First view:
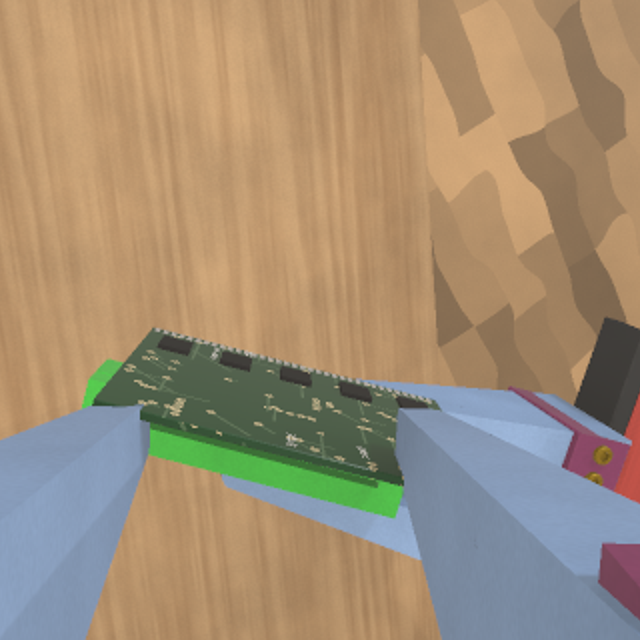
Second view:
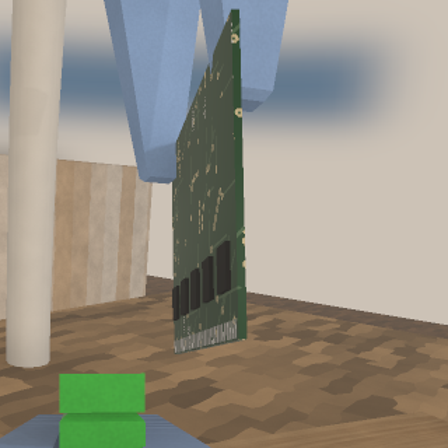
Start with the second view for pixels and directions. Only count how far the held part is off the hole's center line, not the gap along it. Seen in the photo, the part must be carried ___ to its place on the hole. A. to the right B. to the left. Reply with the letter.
B
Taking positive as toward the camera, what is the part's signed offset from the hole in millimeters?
+3 mm
